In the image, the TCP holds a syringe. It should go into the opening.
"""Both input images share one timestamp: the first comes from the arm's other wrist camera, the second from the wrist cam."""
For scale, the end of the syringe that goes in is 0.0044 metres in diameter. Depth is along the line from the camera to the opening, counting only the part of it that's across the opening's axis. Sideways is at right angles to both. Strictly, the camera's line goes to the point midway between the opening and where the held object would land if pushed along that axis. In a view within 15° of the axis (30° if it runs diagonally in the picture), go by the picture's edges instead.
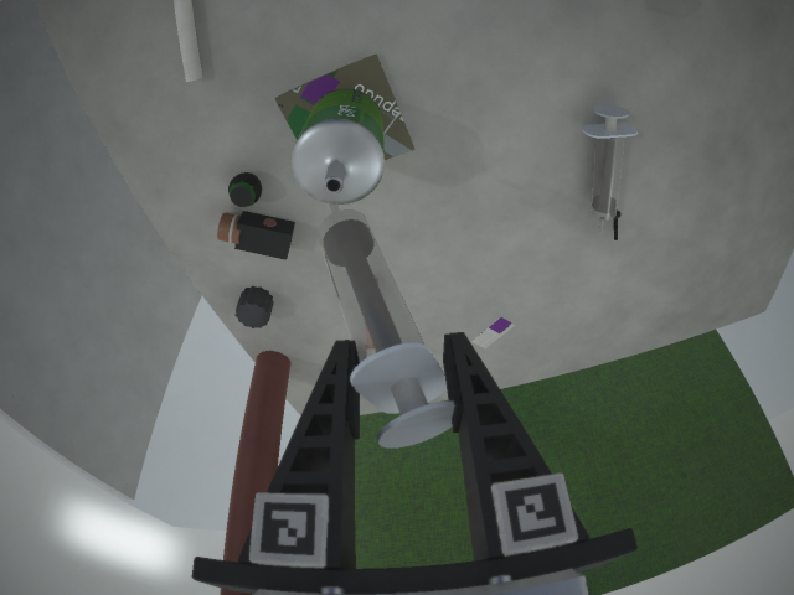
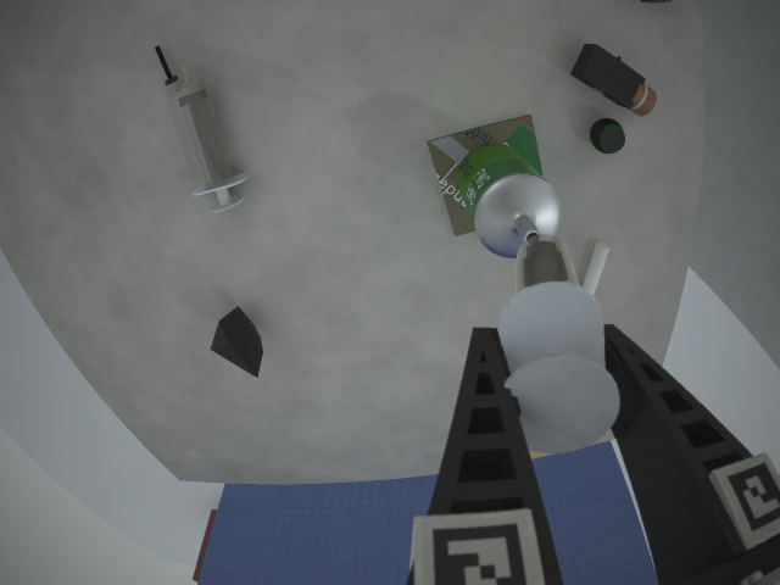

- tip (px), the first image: (333, 203)
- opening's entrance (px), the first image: (333, 185)
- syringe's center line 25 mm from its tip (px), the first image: (346, 238)
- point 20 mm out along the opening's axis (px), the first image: (329, 206)
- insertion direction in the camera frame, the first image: [-0.05, -0.69, 0.73]
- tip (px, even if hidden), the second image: (540, 244)
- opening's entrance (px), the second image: (533, 238)
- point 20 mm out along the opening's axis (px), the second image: (546, 259)
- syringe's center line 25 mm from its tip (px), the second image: (543, 264)
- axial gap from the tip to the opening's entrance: 12.2 mm
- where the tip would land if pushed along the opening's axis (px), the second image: (533, 232)
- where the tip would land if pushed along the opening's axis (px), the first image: (335, 191)
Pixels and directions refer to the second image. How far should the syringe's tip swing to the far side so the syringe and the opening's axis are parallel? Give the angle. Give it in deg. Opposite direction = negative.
-16.6
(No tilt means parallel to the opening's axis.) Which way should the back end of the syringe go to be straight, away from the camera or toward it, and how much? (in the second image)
Away from the camera, 16.6 degrees.
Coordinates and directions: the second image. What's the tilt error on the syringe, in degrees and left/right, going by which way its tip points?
7.6° right
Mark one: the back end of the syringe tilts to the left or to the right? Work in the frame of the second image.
left
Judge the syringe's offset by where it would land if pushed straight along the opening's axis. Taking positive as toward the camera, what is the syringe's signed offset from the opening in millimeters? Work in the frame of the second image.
+2.8 mm
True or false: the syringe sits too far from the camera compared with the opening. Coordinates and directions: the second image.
False
